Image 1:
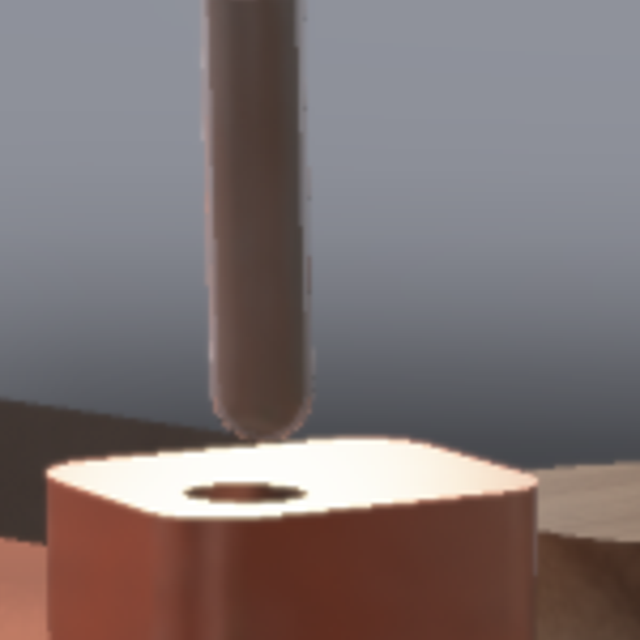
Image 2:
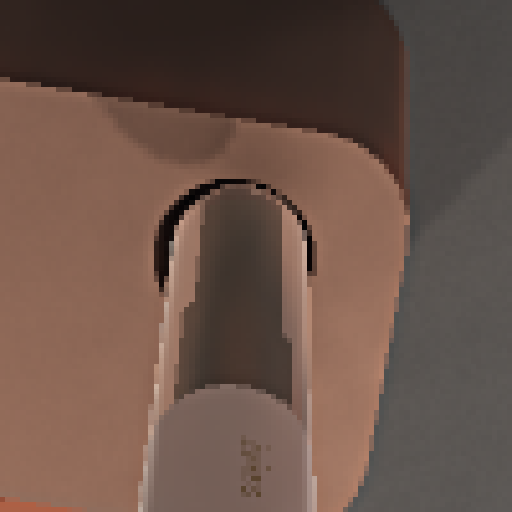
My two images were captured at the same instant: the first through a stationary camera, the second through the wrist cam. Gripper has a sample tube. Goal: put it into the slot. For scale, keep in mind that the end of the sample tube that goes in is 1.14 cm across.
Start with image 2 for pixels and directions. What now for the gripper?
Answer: Tilt the sample tube's tail end 2 degrees left, pivoting on its tip. Move the sample tube 4.6 mm to the far side. Then slide it straight in.
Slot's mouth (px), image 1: (245, 493)
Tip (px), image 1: (263, 440)
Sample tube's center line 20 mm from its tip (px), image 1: (259, 264)
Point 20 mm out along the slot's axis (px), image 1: (246, 318)
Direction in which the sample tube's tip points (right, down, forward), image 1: [0.00, 0.97, 0.23]
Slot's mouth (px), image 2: (234, 258)
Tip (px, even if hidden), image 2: (240, 233)
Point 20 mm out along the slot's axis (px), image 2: (220, 336)
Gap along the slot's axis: 6.7 mm
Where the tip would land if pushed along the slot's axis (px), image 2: (244, 210)
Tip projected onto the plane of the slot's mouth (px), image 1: (263, 499)

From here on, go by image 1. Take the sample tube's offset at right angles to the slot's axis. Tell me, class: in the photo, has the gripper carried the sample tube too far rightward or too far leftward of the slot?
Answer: It has carried it too far rightward.

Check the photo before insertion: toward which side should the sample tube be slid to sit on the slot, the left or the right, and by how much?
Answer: The left, 2.0 mm

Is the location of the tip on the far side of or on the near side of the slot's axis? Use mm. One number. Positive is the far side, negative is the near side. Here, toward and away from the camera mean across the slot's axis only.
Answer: -4.1

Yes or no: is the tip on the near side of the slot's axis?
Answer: Yes
